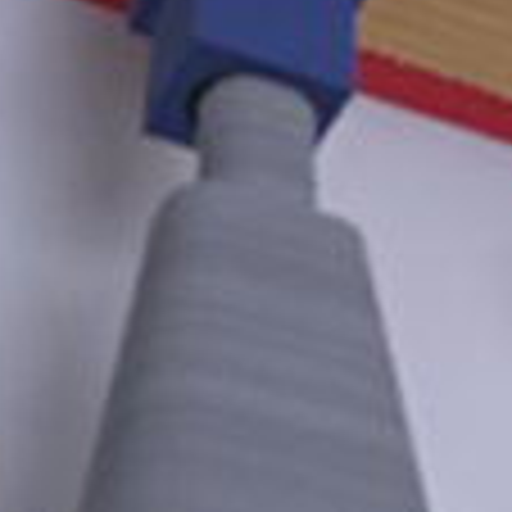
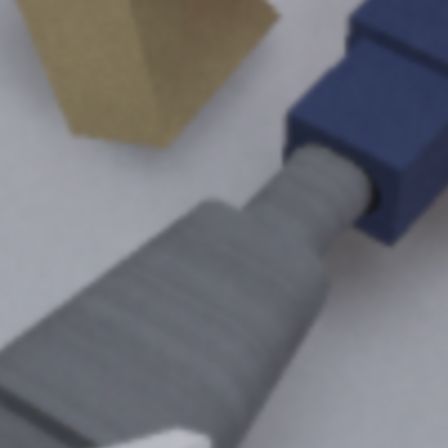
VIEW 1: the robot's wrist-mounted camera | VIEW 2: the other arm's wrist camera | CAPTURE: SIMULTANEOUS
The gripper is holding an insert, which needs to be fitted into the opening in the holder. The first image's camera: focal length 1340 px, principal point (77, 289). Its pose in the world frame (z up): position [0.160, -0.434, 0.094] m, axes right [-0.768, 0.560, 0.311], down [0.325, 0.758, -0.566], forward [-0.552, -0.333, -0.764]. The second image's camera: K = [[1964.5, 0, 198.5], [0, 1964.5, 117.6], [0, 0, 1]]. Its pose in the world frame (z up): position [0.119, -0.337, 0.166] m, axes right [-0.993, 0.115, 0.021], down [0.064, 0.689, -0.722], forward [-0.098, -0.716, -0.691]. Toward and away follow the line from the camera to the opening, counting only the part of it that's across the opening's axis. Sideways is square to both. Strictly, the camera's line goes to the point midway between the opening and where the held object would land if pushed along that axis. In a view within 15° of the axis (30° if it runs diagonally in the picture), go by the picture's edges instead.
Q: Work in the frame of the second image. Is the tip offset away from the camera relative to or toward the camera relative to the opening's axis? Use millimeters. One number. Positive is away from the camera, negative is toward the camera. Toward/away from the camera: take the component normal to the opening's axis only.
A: -2
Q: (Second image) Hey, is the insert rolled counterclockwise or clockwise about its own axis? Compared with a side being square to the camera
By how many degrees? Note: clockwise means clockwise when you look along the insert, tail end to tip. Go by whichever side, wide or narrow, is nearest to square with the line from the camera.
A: counterclockwise, 24 degrees
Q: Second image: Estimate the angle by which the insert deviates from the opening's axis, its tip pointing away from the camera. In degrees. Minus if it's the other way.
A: 1
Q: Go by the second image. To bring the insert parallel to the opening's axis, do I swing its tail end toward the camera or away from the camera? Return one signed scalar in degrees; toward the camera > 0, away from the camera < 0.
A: -1
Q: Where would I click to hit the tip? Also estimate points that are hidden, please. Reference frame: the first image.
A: (256, 111)
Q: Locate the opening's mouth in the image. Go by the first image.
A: (245, 113)
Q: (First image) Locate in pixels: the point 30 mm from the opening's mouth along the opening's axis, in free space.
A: (229, 428)
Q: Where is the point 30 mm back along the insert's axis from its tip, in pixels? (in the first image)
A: (255, 437)
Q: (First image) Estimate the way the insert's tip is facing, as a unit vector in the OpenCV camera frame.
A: [0.09, -0.78, 0.62]
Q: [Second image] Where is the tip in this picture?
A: (333, 176)
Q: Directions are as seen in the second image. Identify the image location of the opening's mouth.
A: (338, 180)
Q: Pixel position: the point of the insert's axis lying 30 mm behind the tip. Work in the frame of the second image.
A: (158, 366)
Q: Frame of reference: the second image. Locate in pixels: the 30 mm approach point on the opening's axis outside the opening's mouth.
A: (159, 364)
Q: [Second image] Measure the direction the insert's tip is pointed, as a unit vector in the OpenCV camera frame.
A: [0.57, -0.55, 0.61]
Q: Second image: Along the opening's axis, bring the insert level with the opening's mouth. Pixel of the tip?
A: (341, 168)
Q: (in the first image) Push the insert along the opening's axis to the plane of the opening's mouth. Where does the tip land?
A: (257, 99)
